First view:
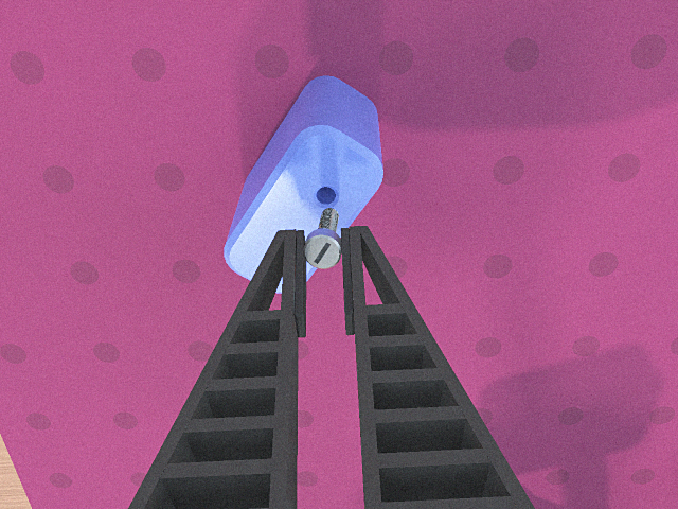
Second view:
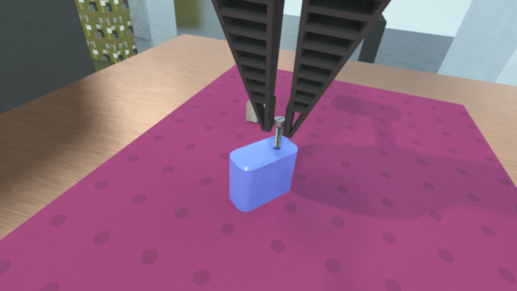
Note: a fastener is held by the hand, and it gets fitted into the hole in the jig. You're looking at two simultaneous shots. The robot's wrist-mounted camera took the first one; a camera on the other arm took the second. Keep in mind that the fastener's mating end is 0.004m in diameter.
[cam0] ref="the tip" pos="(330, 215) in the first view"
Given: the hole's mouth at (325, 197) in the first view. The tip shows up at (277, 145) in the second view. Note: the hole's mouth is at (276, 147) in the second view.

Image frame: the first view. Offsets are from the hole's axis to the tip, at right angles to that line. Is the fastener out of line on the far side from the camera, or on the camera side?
On the far side from the camera, 2.8 mm.
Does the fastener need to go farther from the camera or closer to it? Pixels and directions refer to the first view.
Closer to the camera, by 2.8 mm.
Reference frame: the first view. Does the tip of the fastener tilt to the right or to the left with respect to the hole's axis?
Right
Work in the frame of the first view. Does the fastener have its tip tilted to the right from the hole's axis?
Yes
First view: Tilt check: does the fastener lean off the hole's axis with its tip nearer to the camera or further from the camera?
Further
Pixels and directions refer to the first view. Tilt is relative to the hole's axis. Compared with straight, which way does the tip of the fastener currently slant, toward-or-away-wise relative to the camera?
Away from the camera
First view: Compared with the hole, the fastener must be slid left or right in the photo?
Left
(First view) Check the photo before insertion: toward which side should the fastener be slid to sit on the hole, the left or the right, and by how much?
The left, 1.2 mm
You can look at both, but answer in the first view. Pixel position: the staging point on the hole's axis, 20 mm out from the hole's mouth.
(322, 242)
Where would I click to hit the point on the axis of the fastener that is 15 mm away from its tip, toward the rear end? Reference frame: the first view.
(323, 245)
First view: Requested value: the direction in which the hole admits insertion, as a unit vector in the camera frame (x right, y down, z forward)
[0.02, -0.53, 0.85]
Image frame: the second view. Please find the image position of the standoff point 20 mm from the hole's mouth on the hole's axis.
(280, 120)
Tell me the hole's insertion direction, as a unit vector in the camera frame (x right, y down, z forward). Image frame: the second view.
[-0.08, 0.81, 0.58]
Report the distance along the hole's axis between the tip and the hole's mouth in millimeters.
3.4 mm
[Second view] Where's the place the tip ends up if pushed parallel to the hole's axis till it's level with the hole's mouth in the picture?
(276, 150)
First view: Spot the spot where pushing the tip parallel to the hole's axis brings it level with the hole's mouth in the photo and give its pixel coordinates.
(330, 208)
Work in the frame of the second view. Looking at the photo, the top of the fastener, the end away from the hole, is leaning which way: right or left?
left
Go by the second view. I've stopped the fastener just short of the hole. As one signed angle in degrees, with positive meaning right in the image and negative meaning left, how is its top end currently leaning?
-2°
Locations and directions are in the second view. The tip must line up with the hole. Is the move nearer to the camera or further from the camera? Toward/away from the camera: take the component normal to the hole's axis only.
Further
